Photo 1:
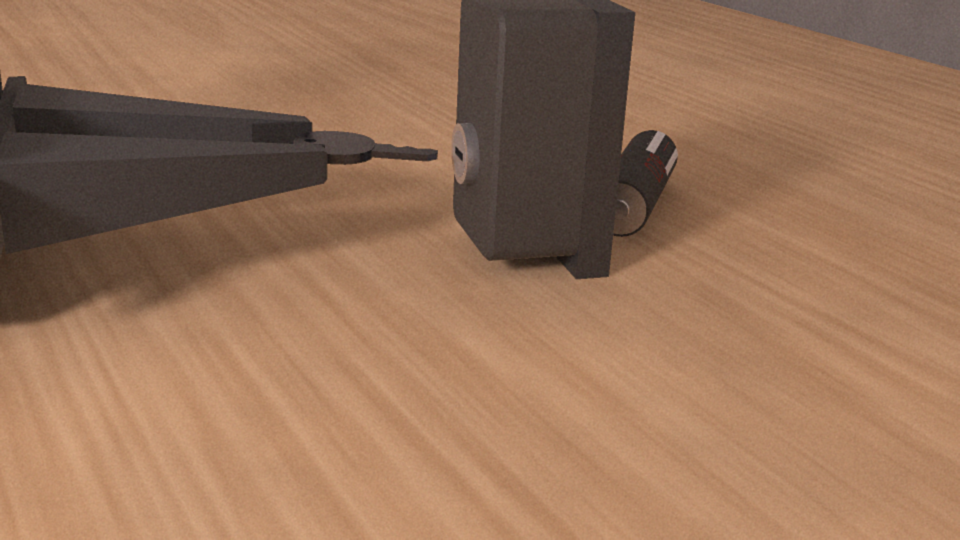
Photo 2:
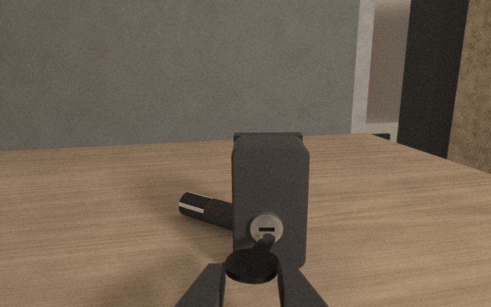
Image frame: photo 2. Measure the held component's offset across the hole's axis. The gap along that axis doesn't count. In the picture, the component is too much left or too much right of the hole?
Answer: Too much right
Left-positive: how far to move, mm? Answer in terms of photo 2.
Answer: 0.9 mm
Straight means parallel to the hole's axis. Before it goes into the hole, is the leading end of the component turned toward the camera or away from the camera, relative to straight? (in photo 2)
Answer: away
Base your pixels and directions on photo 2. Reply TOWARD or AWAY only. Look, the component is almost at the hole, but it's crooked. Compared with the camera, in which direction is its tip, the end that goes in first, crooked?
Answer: AWAY
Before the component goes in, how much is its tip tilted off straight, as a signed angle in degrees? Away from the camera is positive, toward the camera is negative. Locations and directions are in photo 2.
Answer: +3°
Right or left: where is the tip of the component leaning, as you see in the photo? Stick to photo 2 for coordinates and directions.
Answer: right
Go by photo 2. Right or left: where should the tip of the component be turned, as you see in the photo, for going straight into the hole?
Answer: left
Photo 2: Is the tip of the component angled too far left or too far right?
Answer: Too far right
